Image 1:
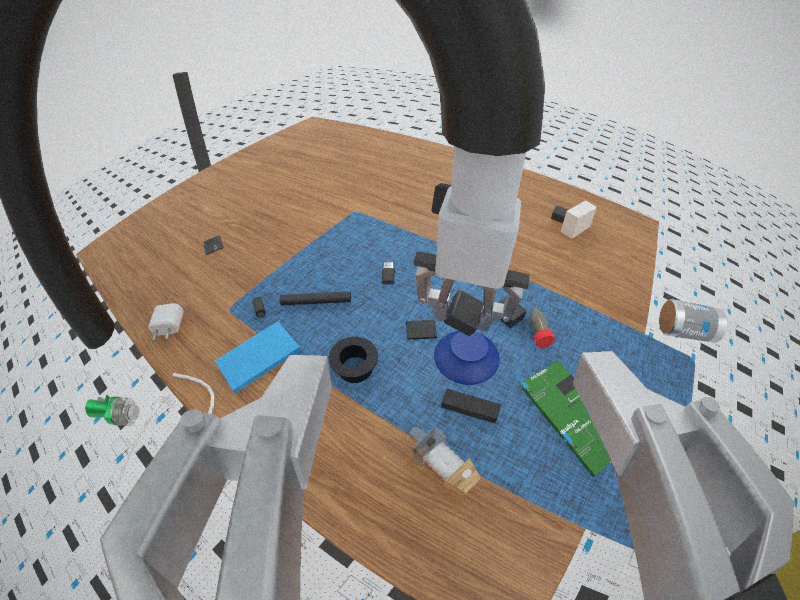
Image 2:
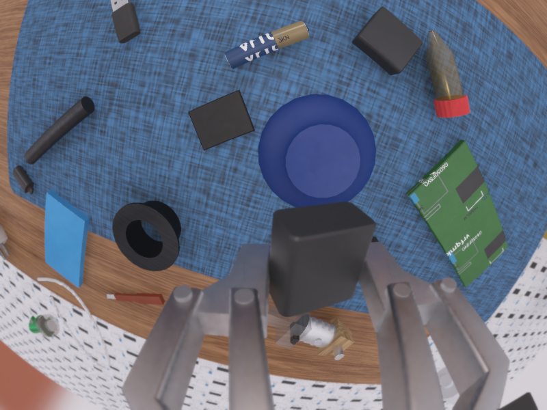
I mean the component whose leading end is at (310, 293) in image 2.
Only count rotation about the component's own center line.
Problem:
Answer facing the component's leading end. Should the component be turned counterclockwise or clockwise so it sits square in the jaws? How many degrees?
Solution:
21° counterclockwise
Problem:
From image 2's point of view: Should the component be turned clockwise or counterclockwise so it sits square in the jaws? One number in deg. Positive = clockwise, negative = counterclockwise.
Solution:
21
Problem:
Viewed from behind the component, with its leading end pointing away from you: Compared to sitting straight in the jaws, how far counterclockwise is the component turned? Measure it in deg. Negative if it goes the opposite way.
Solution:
21
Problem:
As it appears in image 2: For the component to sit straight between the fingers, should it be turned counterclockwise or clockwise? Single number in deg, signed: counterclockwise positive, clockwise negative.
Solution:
-21
